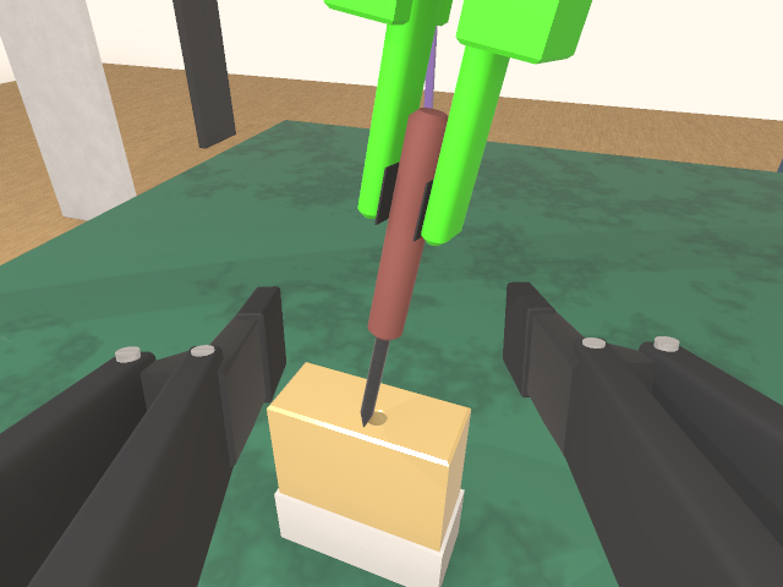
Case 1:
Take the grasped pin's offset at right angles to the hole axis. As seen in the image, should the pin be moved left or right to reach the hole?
Right

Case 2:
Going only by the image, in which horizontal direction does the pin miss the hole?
Leftward

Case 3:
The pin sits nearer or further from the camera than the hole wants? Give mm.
Nearer, 9.6 mm.

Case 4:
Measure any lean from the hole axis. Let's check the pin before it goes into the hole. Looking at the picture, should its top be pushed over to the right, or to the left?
Left
